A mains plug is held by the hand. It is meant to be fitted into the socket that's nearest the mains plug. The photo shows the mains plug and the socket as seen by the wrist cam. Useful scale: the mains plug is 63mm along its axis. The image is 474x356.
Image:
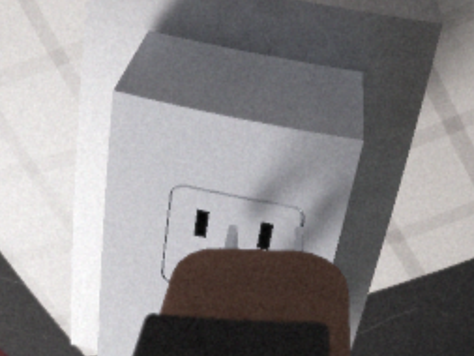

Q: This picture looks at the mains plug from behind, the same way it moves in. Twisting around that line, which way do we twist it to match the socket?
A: Clockwise.
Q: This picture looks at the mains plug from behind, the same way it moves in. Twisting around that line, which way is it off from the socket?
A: Counterclockwise.
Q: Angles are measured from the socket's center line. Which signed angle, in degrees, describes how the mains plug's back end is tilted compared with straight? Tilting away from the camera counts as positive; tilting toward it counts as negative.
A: -6°
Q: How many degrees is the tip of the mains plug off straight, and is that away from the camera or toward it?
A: 6°, away from the camera
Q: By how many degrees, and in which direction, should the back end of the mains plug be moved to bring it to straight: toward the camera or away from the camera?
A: 6°, away from the camera
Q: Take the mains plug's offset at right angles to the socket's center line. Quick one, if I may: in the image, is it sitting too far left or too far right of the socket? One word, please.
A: right
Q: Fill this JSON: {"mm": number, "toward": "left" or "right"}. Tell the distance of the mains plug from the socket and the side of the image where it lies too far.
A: {"mm": 7.6, "toward": "right"}
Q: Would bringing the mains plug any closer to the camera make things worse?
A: Yes
